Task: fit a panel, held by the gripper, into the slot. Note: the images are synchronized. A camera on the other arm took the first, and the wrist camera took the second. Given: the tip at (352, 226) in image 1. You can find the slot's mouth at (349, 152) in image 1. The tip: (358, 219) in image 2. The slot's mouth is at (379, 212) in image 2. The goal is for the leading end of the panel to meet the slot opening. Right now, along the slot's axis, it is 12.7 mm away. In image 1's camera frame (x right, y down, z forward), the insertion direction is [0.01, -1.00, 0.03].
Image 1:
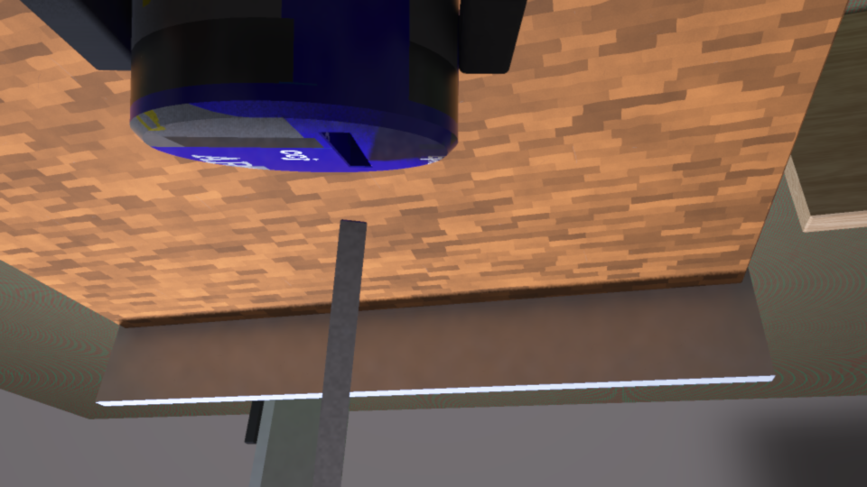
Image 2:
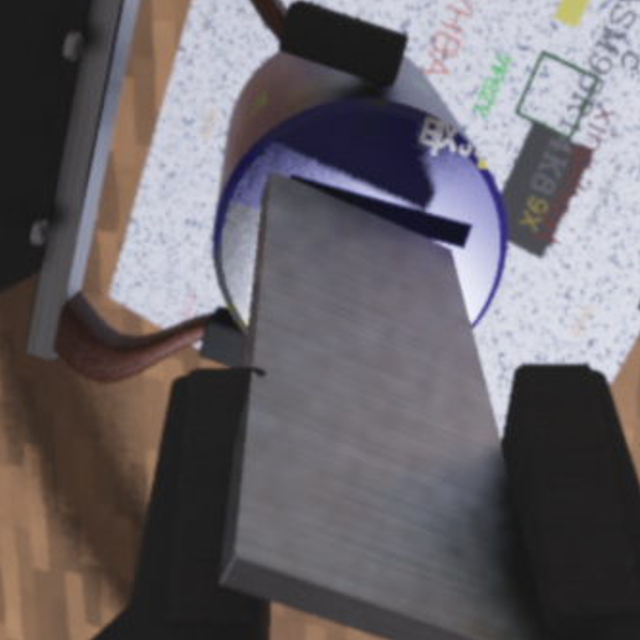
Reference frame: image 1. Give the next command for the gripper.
Tilt the panel's rear end 5 degrees right, pivoting on its tip. Turn it 8 degrees counterclockwise, as seen from its rear end. Move the panel 0.5 mm left and 5.0 mm to the far side. Then guide it straight in.

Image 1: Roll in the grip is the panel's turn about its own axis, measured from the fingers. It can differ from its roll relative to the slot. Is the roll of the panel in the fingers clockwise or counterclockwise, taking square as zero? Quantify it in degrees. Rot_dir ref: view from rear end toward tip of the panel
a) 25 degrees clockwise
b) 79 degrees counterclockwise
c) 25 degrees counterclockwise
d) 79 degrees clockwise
a

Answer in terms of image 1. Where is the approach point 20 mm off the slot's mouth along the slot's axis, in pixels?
(348, 271)

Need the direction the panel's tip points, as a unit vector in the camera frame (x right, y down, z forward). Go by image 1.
[0.10, -0.99, 0.04]

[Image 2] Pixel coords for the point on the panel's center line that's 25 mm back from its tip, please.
(364, 286)

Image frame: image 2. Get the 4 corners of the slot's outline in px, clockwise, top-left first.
(291, 175), (471, 225), (463, 247), (284, 198)

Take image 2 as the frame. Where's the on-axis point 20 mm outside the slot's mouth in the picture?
(390, 249)

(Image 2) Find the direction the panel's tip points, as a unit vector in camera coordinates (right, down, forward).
[-0.03, -0.54, 0.84]

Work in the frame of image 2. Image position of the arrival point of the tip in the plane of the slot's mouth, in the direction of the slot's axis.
(353, 197)

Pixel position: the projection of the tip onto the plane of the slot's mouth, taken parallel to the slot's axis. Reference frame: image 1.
(353, 147)
